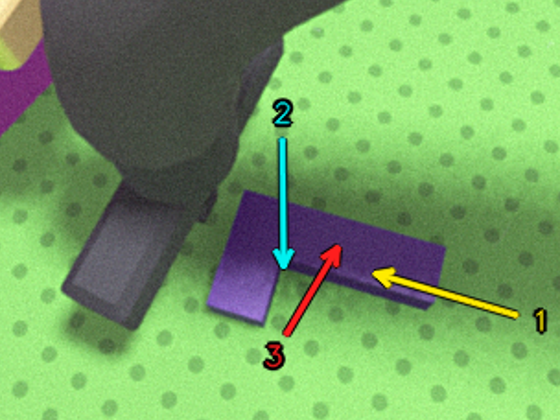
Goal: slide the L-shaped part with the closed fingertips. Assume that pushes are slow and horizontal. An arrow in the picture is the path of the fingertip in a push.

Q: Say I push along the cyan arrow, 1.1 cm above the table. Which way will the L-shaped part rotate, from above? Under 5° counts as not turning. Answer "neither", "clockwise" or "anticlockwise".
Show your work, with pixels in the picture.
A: The push goes from (282, 139) to (283, 266).
In the picture, it goes mostly down.
The center of mass is at (314, 258).
The push's line passes left of the center of mass.
Pushing down, left of the center of mass, turns it counterclockwise.
Answer: anticlockwise
